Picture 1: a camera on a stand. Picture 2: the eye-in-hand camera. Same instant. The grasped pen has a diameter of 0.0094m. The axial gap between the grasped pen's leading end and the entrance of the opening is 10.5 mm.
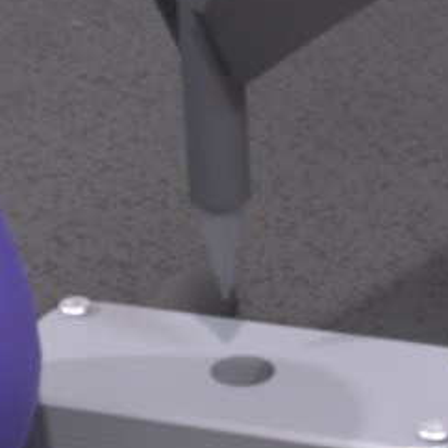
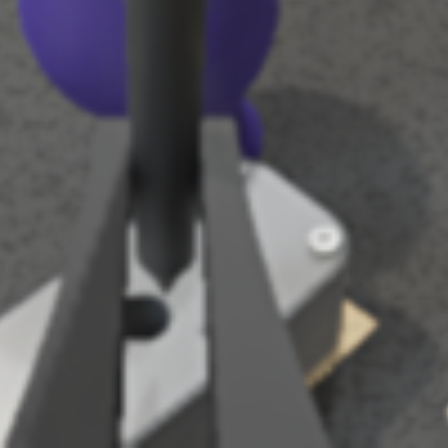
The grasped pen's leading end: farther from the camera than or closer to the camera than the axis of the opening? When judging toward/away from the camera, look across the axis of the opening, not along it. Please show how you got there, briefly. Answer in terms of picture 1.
Picture 1: leading end at (225, 297), opening at (242, 370)
Picture 2: leading end at (165, 293), opening at (142, 317)
Let g be the gap along the axis, d the offset away from picture 1's camera, and s the offset to the right in picture 1
s ≈ -2.4 mm
In picture 1 it looks 11.3 mm out along the axis: 0.88 g + 0.48 d = 11.3
In picture 2 it looks 3.2 mm out along the axis: 0.41 g - 0.63 d - 0.66 s = 3.2
Solving: g = 10.5 mm, d = 4.3 mm
So: Farther
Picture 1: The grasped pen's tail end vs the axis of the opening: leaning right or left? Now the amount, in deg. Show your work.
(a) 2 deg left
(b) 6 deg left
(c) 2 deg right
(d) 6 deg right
Leading end at (225, 297)
30 mm back along its center line: (215, 111)
If it were straight, that would be at (222, 116)
The difference has a component of 7.1 px left
At about 6.78 px/mm, that's 7.1 / 6.78 = 1.0 mm
Its tail end leans asin(1.0 / 30) = 2° that way, so its leading end points right
So: a
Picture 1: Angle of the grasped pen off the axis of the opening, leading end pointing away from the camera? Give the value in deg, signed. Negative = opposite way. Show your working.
If it were straight, the grasped pen would be seen about 63° from end-on
It's seen about 68° from end-on
Its tail end leans 68 - 63 = 5° farther from the camera, so its leading end points closer to the camera
So: -5
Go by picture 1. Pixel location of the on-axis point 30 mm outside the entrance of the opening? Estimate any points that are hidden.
(240, 193)
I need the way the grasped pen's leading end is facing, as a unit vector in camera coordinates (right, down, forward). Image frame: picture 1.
[0.10, 0.90, 0.42]
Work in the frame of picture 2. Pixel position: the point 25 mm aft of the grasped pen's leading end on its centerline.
(165, 228)
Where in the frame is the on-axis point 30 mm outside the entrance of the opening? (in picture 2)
(121, 244)
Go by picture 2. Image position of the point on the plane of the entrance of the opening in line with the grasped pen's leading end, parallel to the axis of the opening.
(171, 317)
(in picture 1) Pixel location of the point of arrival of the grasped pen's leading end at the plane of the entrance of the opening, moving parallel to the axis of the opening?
(226, 357)
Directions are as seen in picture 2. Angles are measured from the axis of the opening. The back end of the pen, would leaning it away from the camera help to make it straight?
Yes
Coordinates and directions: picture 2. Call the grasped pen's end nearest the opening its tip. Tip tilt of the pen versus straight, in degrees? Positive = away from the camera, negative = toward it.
+2°
